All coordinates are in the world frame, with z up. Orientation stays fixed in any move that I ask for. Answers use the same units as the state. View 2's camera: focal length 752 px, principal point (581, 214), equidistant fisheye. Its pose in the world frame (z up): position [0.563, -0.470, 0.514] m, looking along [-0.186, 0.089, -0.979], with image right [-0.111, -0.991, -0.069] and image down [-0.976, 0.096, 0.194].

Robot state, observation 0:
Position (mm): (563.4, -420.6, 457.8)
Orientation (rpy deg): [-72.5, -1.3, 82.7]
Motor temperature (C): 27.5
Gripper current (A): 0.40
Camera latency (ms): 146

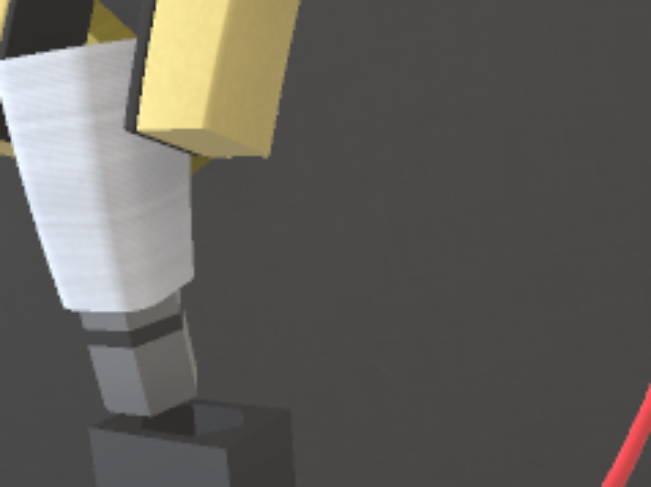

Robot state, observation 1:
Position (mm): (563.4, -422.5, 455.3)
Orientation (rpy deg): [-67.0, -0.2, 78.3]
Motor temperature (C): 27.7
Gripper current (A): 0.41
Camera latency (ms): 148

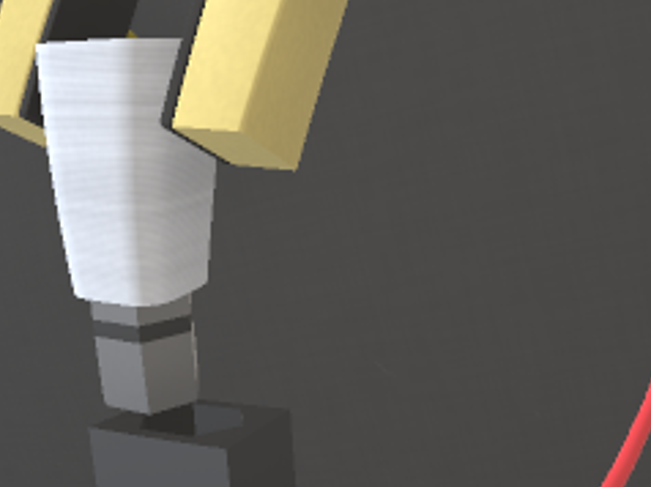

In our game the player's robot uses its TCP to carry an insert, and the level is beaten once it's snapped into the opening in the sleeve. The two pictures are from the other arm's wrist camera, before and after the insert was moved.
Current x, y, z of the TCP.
(563.4, -422.5, 455.3)

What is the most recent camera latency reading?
148 ms

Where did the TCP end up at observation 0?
(563.4, -420.6, 457.8)
